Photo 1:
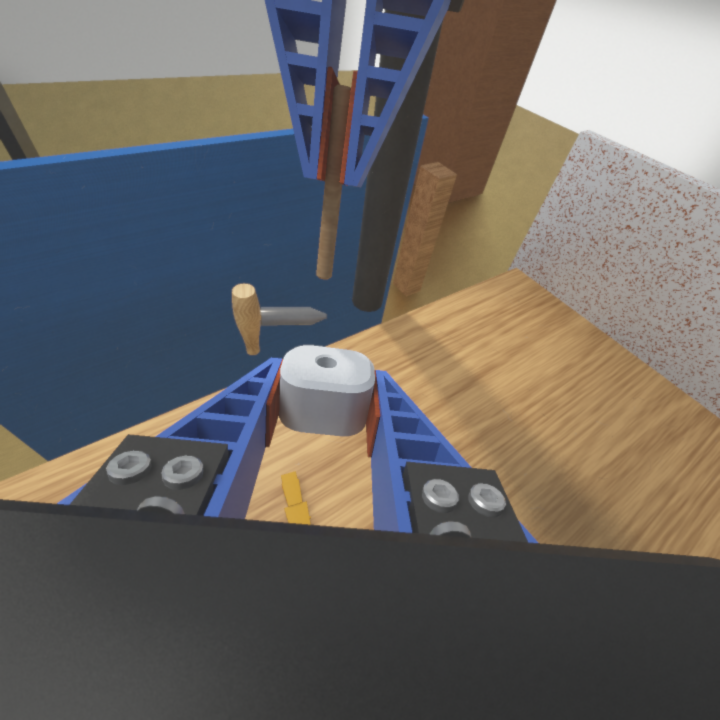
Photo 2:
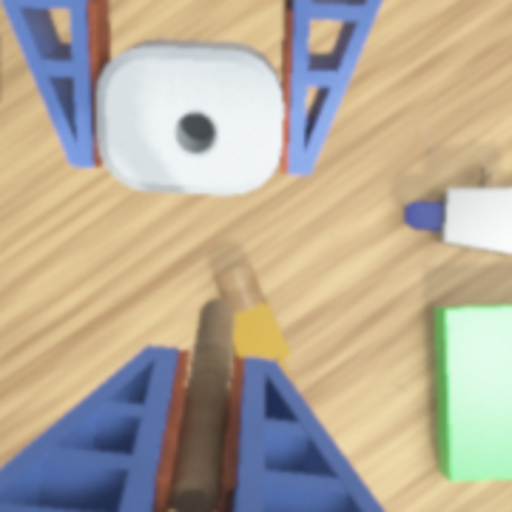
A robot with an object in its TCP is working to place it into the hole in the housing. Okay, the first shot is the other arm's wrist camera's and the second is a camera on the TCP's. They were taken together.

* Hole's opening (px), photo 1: (327, 361)
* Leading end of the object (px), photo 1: (323, 277)
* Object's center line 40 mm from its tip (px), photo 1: (341, 109)
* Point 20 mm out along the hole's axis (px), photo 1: (335, 289)
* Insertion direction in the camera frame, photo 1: [-0.14, 0.83, 0.54]
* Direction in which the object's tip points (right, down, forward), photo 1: [-0.15, 0.86, 0.50]
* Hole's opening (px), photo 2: (194, 133)
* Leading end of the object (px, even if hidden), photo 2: (217, 313)
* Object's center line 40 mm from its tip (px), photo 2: (196, 478)
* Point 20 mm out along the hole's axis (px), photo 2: (184, 160)
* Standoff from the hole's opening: 15.0 mm
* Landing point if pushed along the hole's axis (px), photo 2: (221, 278)
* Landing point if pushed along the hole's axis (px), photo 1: (319, 324)

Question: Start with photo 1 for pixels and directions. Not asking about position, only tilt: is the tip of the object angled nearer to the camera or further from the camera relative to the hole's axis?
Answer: Nearer

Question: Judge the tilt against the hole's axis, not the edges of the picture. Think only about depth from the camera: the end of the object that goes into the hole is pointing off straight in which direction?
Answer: Toward the camera

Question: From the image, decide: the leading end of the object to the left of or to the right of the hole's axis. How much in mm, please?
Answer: Left, 3.2 mm

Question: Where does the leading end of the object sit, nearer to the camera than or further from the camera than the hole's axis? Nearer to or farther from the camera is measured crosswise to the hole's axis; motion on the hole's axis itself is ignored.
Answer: Further
